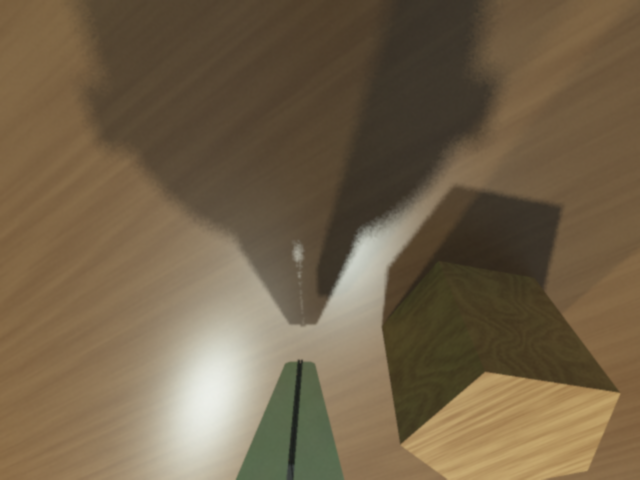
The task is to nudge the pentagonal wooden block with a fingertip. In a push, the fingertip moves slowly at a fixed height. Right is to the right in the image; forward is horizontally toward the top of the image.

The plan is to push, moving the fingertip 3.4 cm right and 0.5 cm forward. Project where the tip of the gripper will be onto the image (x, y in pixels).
(417, 359)

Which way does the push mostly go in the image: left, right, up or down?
right

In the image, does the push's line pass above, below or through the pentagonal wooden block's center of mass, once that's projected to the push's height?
Through it

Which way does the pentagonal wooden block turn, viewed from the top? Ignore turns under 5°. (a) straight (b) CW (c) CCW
a
